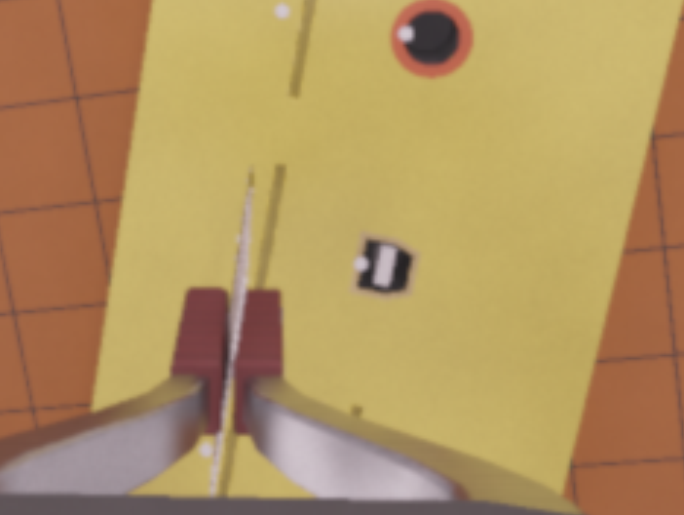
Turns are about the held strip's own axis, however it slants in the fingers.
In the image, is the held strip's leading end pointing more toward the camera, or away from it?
away

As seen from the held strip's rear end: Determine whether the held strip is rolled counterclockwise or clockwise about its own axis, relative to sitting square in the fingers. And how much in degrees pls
8.2 deg clockwise
